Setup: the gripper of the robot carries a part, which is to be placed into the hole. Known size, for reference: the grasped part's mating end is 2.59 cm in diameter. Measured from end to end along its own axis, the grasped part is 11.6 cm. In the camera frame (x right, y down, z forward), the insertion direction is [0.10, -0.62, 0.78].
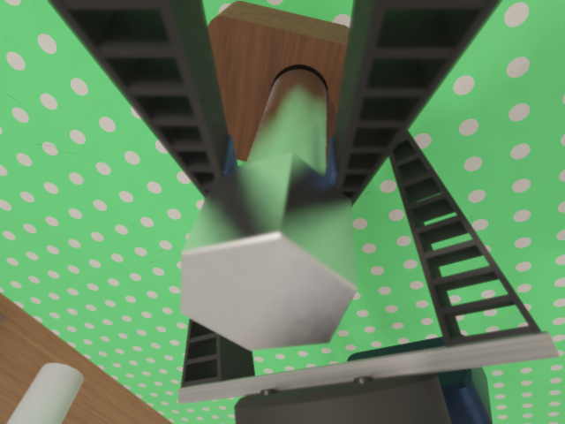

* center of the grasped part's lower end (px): (298, 97)
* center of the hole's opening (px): (299, 94)
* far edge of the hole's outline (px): (294, 121)
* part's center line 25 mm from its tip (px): (294, 120)
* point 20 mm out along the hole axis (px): (296, 111)
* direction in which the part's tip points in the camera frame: [0.10, -0.62, 0.77]
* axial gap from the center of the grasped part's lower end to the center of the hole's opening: 2.6 mm
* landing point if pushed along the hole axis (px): (299, 95)
